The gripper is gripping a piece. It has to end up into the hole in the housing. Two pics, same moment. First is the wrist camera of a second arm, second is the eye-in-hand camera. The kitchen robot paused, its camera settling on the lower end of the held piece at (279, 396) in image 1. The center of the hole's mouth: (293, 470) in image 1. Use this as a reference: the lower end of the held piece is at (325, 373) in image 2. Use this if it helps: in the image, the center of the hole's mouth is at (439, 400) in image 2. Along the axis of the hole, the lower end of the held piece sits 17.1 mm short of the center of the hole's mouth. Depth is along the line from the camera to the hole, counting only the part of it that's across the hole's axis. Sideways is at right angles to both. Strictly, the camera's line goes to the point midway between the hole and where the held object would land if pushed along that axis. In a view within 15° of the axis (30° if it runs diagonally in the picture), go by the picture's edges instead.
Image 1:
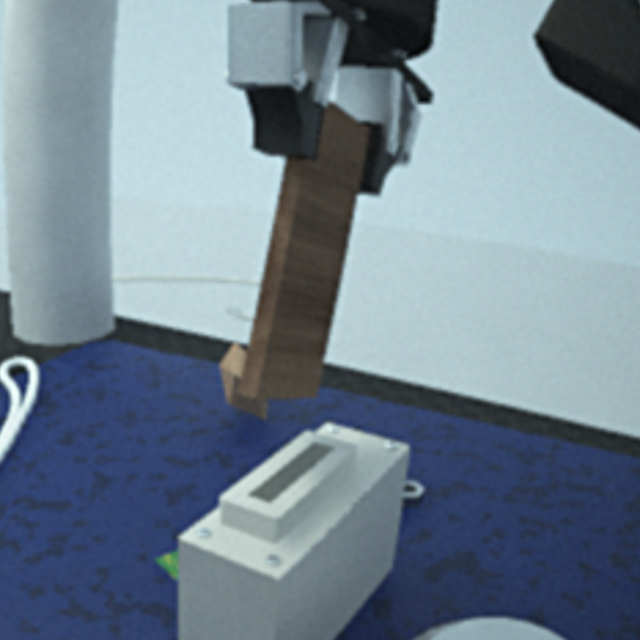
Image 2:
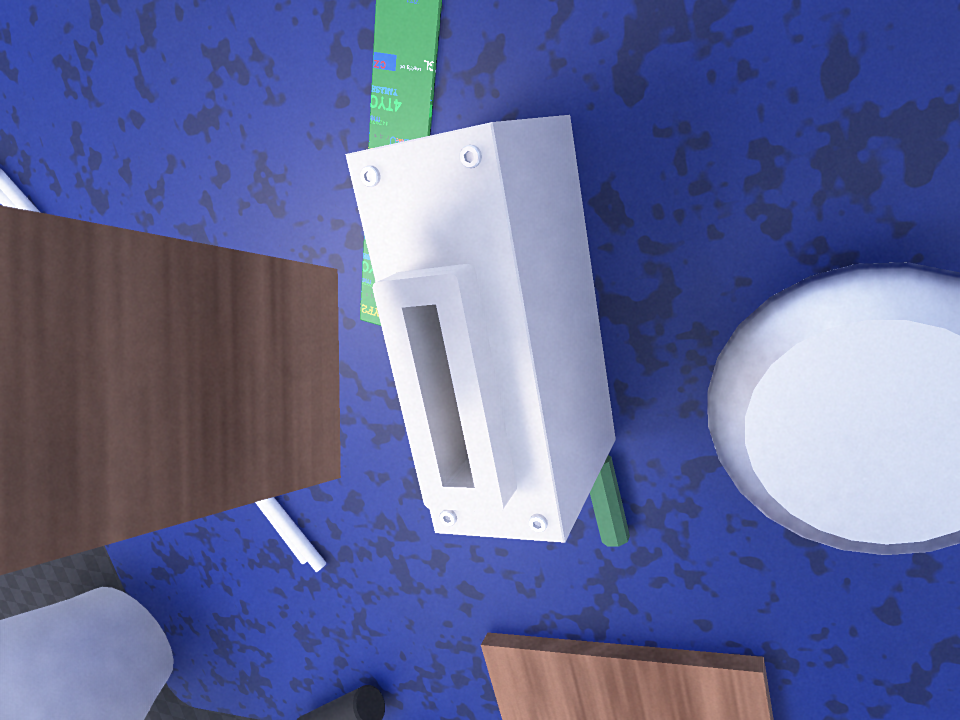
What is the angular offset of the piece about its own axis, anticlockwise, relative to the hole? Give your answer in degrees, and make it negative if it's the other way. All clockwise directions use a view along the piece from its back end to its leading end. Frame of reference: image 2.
-2
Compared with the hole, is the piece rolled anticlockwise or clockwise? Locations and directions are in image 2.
Clockwise
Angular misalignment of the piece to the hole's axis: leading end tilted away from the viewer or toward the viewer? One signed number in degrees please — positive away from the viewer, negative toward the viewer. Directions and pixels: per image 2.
11
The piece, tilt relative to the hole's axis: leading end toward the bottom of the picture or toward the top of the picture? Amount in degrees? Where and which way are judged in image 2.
16° down
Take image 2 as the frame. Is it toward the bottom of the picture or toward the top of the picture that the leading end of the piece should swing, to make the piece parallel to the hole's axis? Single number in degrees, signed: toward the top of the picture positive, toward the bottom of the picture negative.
16
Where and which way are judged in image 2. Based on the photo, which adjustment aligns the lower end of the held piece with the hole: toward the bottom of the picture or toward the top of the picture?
Down
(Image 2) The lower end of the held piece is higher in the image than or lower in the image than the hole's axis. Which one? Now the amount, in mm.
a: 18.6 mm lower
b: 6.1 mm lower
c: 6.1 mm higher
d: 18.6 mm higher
d
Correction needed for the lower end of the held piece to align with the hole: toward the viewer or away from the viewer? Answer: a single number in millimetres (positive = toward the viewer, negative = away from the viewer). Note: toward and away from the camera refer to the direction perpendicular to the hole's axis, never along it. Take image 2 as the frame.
6.1
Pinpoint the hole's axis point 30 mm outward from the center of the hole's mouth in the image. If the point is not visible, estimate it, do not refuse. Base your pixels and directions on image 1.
(298, 382)
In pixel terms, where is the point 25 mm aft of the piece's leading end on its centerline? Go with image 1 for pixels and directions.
(295, 322)
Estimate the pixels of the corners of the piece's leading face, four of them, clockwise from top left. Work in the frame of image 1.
(237, 394), (299, 394), (315, 398), (255, 399)
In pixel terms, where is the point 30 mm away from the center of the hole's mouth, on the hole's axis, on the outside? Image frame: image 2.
(365, 465)
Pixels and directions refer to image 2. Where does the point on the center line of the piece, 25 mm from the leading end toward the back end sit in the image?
(232, 377)
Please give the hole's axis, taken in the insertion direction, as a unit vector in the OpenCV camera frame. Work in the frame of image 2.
[0.39, -0.34, 0.86]
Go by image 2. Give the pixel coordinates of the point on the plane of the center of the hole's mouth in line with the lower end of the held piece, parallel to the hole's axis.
(371, 346)
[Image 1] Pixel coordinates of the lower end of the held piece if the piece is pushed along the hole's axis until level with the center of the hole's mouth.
(277, 442)
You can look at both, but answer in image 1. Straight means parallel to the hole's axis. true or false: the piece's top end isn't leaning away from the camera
false
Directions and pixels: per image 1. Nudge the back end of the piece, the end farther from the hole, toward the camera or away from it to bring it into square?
Toward the camera
